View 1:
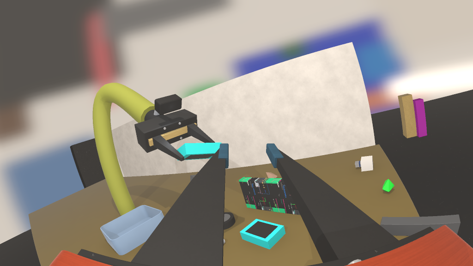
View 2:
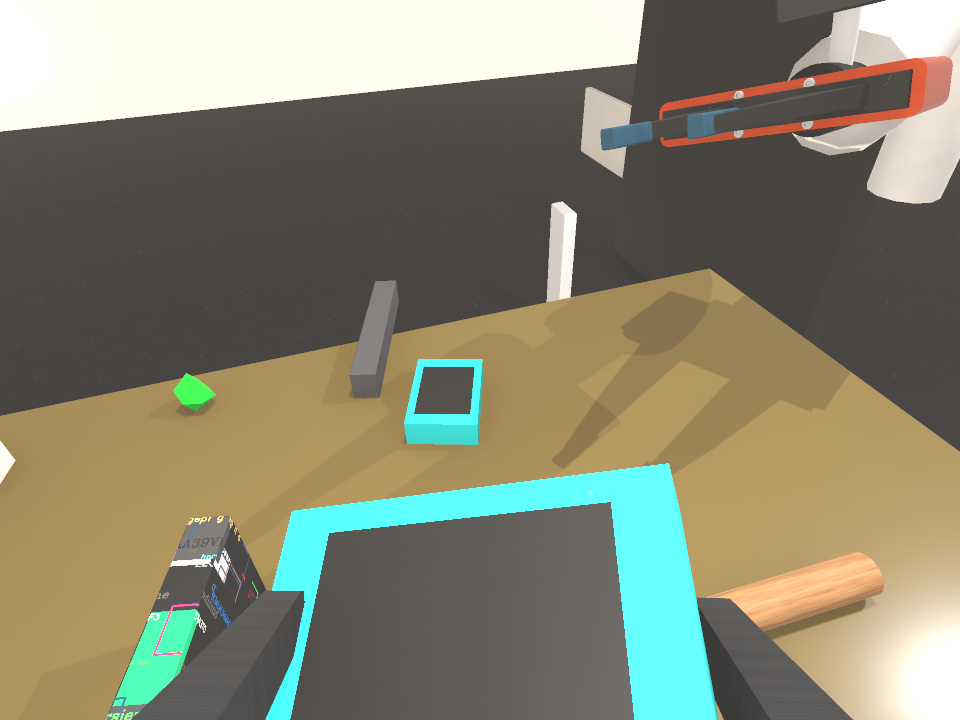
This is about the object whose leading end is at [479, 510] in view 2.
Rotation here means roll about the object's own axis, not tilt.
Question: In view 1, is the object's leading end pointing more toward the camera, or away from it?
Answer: toward
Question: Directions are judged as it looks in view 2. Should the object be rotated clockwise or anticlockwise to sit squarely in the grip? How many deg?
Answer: 19 deg clockwise
